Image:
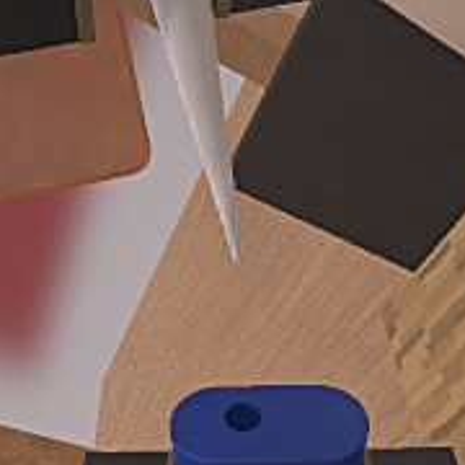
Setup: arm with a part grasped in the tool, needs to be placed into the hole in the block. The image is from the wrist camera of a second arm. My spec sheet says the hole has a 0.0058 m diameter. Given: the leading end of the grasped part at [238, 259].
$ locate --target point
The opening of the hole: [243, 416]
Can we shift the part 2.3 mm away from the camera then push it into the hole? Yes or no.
No. That move goes the wrong way. Swing the part's rear end 8° right and 4° away from the camera, pivoting on its tip. Move the part 2.3 mm towards the camera. Then slide it straight in.
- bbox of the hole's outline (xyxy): [224, 402, 262, 431]
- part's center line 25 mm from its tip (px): [187, 30]
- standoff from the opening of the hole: 26.2 mm
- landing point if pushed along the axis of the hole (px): [244, 405]
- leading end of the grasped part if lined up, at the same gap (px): [238, 271]
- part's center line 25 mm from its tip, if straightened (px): [230, 16]
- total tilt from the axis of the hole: 9°
